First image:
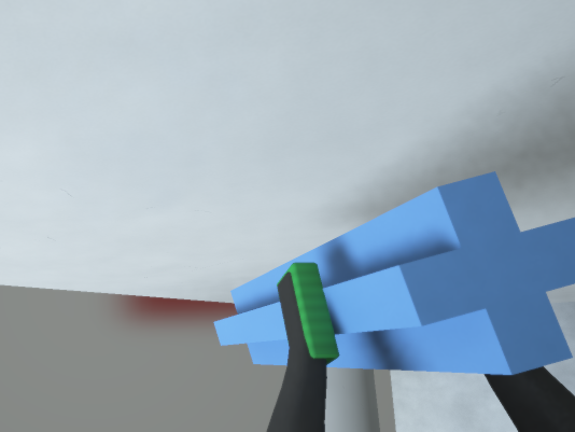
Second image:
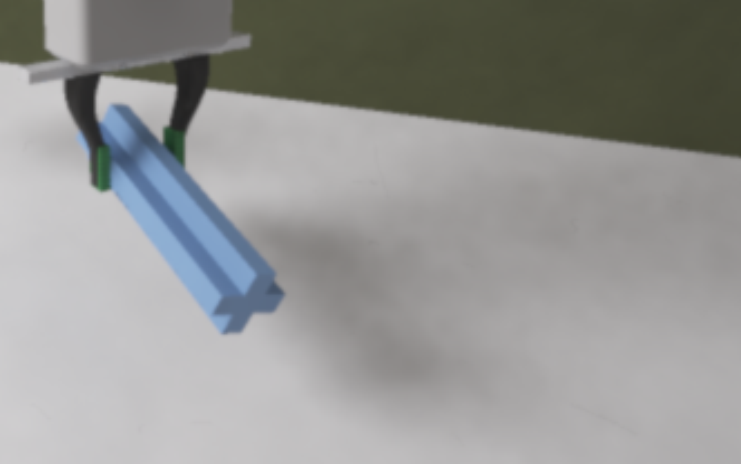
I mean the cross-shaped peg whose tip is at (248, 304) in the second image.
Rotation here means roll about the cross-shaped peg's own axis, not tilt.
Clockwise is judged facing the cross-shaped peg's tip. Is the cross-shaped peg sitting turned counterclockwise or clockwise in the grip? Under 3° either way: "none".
Clockwise
